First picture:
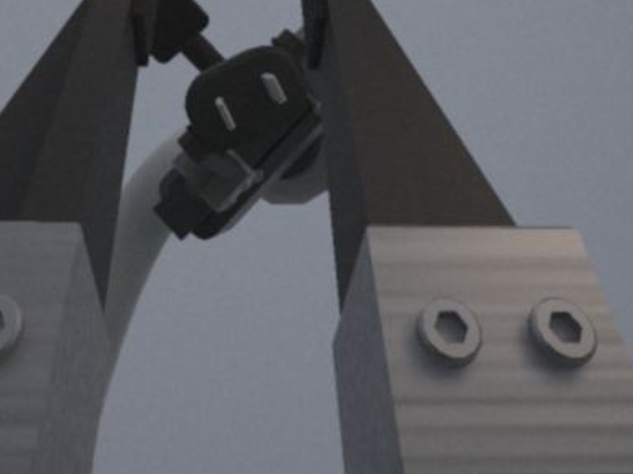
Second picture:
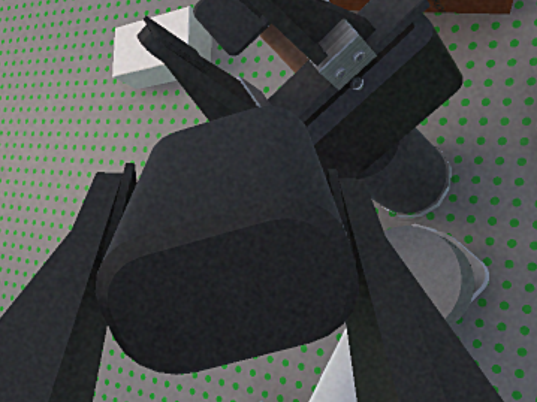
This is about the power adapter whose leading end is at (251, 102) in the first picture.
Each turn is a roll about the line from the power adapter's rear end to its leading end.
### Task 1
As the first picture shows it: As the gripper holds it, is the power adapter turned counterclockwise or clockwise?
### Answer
Clockwise
